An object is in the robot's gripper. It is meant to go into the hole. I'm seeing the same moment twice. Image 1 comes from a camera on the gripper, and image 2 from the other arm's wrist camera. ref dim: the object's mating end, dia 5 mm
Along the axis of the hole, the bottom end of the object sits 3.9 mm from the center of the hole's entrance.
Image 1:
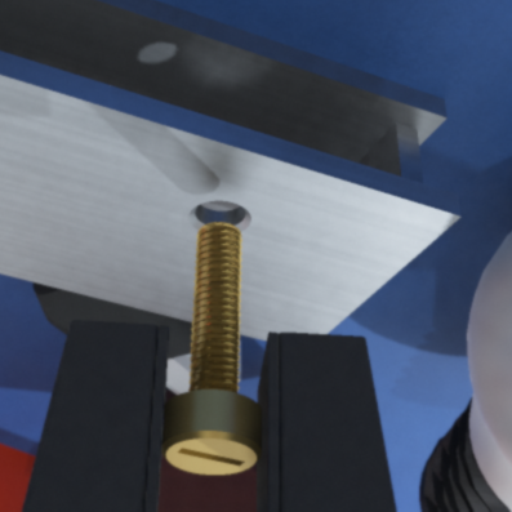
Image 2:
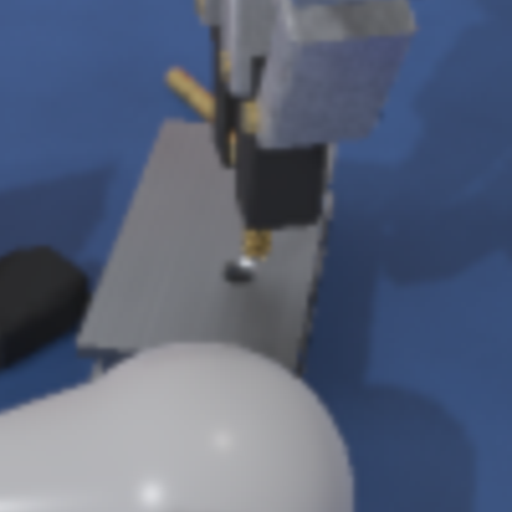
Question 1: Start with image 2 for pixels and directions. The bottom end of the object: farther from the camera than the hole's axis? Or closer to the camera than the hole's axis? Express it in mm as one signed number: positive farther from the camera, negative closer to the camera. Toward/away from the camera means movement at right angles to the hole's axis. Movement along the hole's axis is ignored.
0.8
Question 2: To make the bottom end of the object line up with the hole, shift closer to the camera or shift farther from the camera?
Closer
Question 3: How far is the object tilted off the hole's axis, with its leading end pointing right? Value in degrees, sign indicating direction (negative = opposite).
0
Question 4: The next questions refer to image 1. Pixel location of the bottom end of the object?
(219, 233)
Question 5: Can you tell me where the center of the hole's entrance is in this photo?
(220, 218)
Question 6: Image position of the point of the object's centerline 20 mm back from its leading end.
(213, 410)
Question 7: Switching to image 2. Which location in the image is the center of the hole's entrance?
(239, 271)
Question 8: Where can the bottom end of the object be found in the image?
(256, 251)
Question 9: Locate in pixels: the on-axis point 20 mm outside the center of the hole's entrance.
(241, 178)
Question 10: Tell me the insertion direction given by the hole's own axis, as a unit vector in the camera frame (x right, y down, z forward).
[-0.01, 0.83, 0.55]
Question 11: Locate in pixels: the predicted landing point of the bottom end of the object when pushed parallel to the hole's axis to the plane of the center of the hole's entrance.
(255, 269)
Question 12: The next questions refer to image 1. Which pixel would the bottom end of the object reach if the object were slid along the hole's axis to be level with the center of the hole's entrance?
(220, 203)
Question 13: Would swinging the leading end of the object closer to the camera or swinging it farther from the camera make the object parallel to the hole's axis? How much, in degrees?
0°
